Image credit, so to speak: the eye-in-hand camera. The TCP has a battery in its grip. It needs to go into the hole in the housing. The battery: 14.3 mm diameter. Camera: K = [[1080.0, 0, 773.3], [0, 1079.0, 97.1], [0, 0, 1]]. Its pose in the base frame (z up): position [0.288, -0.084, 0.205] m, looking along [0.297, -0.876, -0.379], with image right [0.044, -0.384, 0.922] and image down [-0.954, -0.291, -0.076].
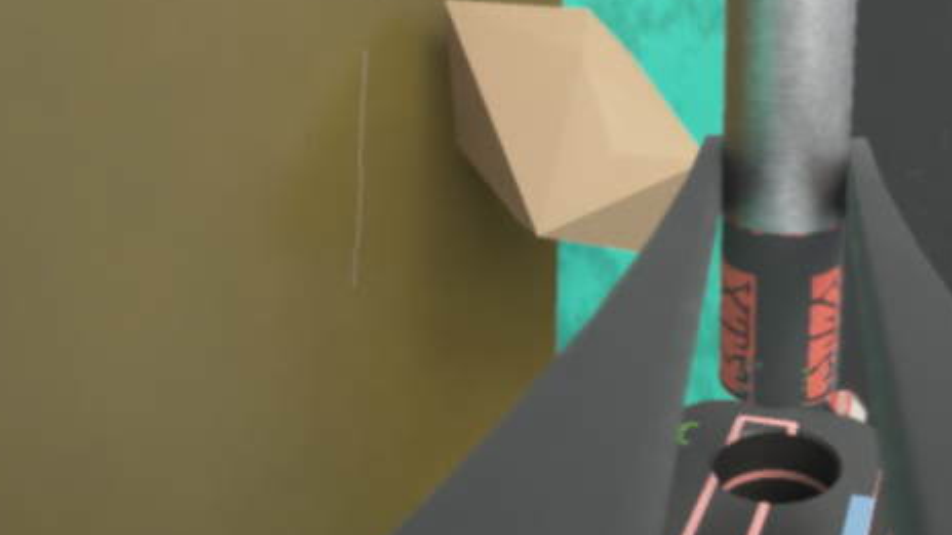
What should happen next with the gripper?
It's lined up and straight, so push it straight in.
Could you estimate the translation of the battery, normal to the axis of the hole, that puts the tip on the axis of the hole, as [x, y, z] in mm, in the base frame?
[-0.1, 0.2, 0.1]
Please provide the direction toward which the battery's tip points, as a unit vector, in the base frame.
[-0.85, -0.50, -0.20]
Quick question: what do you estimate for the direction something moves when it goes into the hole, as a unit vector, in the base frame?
[-0.85, -0.49, -0.19]
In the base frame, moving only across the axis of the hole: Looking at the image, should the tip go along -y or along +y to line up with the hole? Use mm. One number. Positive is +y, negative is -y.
0.2
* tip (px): (778, 379)
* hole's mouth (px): (775, 463)
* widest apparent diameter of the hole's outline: 125 px
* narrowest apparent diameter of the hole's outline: 72 px
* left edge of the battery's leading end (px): (718, 377)
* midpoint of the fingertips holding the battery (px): (784, 161)
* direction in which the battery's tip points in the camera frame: [-0.03, 0.97, 0.26]
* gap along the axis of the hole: 11.2 mm
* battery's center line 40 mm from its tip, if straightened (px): (786, 52)
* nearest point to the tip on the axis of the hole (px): (777, 380)
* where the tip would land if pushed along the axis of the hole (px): (776, 462)
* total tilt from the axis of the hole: 1°
